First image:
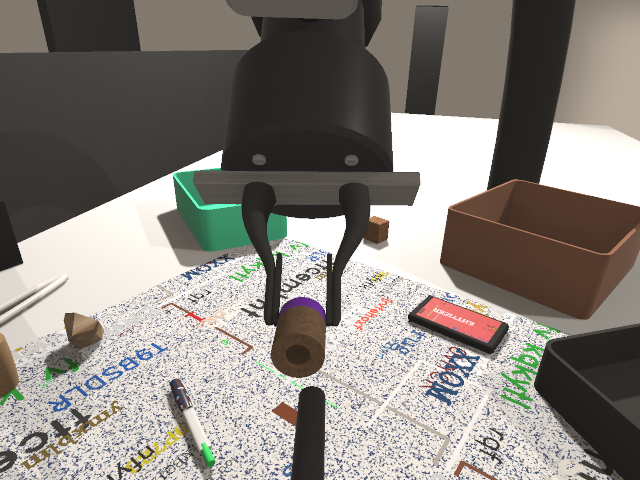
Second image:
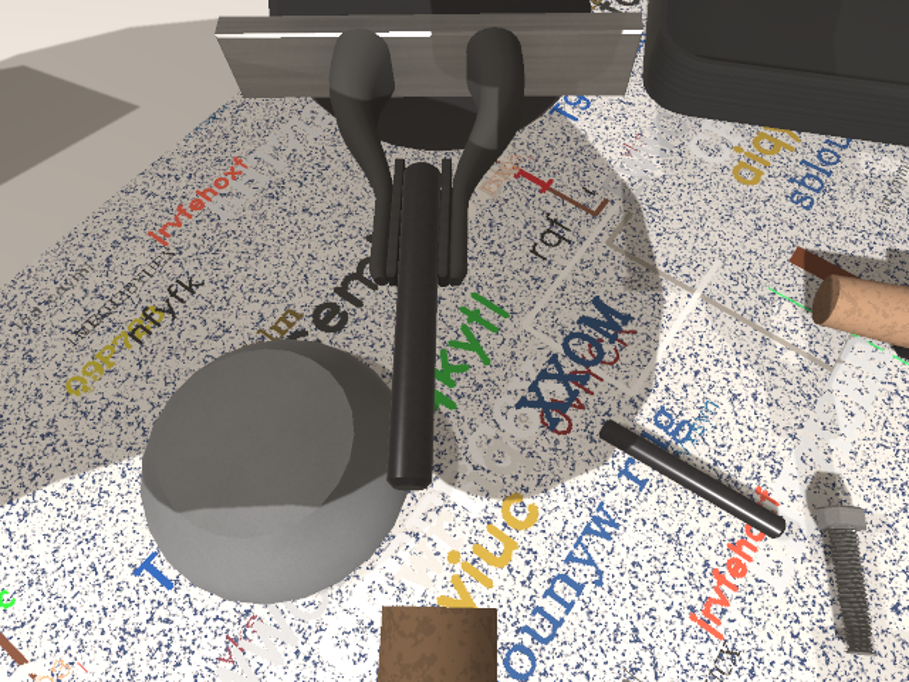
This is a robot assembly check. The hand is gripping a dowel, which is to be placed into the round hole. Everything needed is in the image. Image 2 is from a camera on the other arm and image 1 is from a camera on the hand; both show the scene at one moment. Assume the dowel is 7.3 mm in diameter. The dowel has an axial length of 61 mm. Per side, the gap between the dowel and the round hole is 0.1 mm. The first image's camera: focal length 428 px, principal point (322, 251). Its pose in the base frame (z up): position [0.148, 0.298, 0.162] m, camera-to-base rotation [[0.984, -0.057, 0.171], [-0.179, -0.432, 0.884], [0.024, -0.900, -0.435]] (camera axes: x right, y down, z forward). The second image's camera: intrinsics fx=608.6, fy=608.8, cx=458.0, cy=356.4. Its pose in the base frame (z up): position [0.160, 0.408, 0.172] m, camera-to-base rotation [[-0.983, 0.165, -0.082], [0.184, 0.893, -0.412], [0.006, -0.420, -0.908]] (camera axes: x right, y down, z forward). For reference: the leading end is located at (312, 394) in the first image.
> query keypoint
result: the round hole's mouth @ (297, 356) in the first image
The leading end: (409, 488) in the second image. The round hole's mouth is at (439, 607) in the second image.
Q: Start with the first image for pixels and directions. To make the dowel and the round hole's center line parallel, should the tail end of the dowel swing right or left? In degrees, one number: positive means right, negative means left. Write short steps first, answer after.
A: Leading end at (312, 394)
20 mm back along its center line: (308, 454)
If it were straight, that would be at (308, 455)
The difference has a component of 0.8 px right
At about 4.33 px/mm, that's 0.8 / 4.33 = 0.2 mm
Its tail end leans asin(0.2 / 20) = 1° that way, so its leading end points left
=> -1
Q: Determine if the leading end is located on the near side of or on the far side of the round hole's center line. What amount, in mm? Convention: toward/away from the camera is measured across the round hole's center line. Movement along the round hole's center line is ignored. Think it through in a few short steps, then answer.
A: The first image: leading end at (312, 394), round hole at (297, 356)
The second image: leading end at (409, 488), round hole at (439, 607)
Let g be the gap along the axis, d the offset away from the first image's camera, and s the offset to the right in the first image
s ≈ 5.3 mm
In the first image it looks 9.5 mm out along the axis: 0.61 g + 0.79 d - 0.03 s = 9.5
In the second image it looks 17.2 mm out along the axis: 1.0 g = 17.2
Solving: g = 17.2 mm, d = -1.1 mm
=> 1.1 mm to the near side
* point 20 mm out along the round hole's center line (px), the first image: (291, 402)
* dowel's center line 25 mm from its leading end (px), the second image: (415, 342)
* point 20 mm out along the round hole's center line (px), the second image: (444, 472)
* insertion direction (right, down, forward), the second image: [-0.02, 0.92, -0.38]
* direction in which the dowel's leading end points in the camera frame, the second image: [-0.01, 0.93, -0.37]
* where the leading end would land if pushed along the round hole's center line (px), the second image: (402, 606)
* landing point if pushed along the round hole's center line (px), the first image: (315, 355)
